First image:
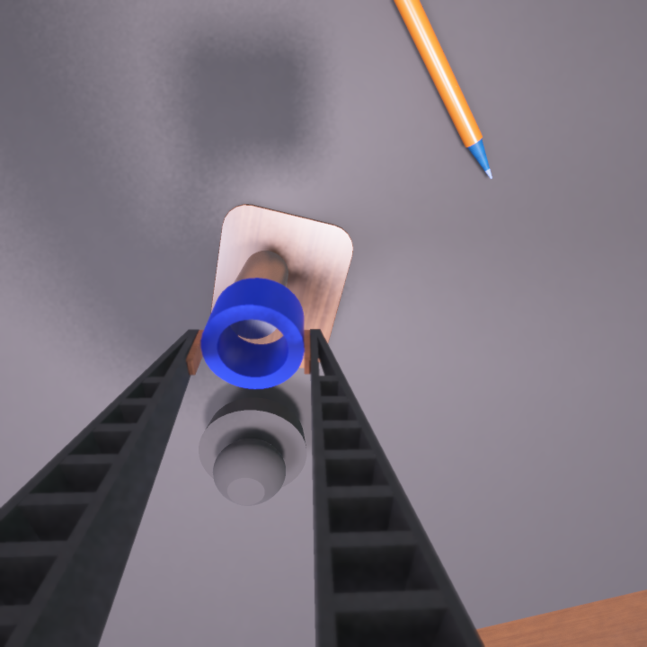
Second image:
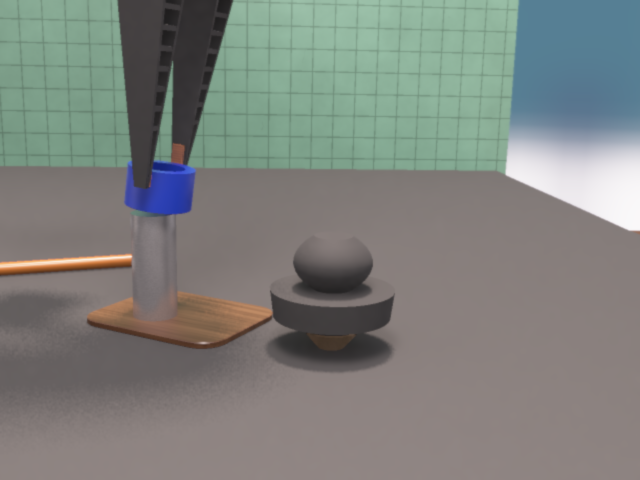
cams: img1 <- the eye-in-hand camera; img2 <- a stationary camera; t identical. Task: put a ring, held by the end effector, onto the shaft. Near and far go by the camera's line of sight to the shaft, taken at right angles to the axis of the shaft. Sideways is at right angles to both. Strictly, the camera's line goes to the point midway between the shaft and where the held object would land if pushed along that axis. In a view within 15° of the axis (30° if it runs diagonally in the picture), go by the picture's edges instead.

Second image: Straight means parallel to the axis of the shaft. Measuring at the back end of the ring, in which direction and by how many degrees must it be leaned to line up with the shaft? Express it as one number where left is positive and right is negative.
+7°
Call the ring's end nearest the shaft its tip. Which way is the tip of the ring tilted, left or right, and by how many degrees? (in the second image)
Left, 7 degrees
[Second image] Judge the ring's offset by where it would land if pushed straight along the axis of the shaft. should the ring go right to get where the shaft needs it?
no
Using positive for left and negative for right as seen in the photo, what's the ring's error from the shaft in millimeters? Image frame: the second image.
-2.4 mm
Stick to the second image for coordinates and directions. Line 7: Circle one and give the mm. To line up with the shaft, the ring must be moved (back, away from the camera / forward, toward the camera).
Forward, toward the camera, 2.3 mm
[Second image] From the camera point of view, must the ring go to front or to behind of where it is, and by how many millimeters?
To front, 2.3 mm
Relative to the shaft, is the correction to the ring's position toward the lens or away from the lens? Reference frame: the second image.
Toward the lens
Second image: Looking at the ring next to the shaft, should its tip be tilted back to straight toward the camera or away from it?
Its tip should be tilted back toward the camera.
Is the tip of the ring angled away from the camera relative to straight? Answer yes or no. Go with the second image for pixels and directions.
yes
